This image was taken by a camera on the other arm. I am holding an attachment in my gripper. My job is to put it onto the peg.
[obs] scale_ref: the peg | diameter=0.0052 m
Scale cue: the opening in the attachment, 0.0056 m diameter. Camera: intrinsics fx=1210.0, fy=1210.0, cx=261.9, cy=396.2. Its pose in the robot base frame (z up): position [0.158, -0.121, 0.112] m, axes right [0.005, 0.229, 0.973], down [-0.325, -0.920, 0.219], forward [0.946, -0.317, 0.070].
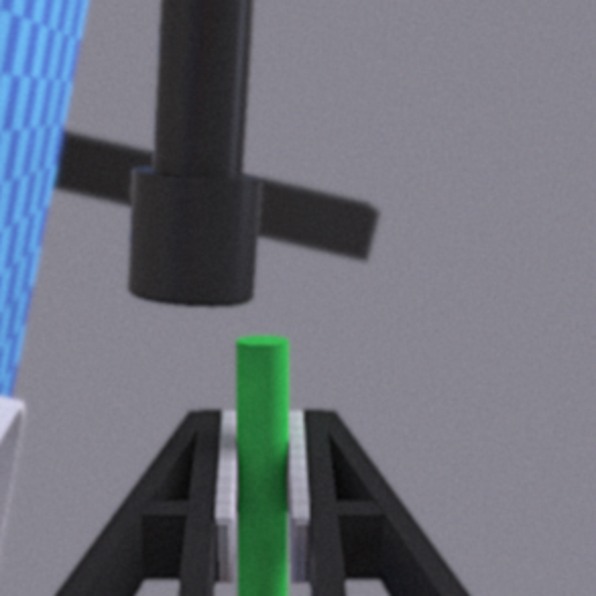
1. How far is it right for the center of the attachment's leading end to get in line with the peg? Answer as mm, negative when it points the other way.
7
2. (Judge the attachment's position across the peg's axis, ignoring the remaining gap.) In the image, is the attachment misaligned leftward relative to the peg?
Yes
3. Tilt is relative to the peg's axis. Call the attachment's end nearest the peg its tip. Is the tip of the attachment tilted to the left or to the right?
The tip is tilted to the left.
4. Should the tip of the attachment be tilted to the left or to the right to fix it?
The tip should be tilted to the right.
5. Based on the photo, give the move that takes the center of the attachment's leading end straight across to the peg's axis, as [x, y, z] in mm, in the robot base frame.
[2.4, 1.3, 6.7]
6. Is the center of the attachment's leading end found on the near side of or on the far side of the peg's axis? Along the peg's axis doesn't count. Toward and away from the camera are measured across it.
near side
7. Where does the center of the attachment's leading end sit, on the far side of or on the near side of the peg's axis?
near side
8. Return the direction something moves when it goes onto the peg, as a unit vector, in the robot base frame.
[-0.10, -0.97, 0.23]
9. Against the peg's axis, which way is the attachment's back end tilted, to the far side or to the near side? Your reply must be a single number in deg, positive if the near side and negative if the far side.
1
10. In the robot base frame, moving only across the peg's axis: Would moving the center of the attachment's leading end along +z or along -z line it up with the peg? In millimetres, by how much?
7 mm +z
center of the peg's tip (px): (262, 340)
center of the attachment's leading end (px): (190, 296)
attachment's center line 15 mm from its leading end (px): (199, 136)
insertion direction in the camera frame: [0.00, 0.97, 0.23]
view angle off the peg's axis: 80°
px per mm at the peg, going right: 10.2
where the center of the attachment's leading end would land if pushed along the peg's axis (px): (191, 344)
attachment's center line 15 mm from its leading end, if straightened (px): (188, 135)
